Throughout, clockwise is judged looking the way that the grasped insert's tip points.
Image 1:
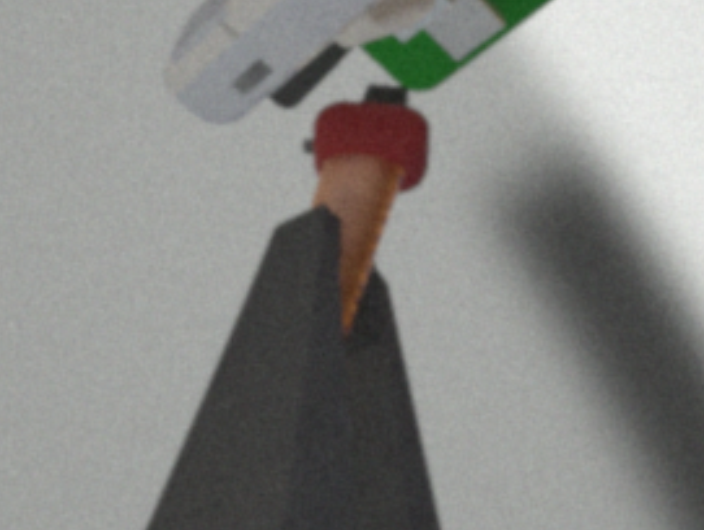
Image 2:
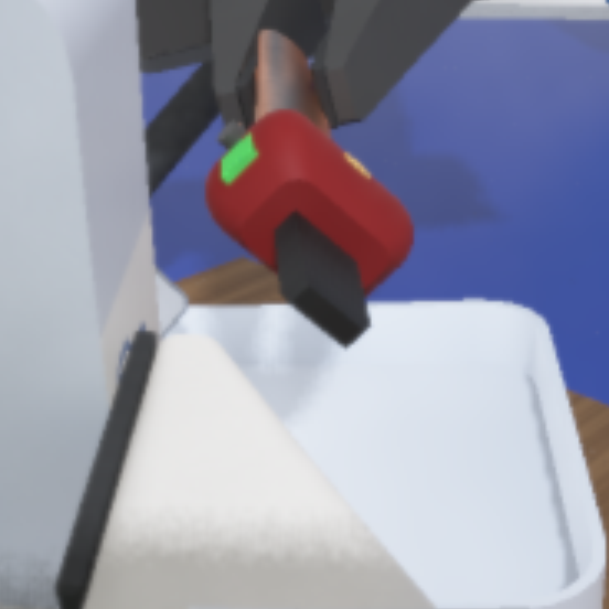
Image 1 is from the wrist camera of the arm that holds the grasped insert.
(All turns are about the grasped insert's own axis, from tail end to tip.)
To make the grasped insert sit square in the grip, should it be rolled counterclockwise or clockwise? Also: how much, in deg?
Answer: 31 deg counterclockwise
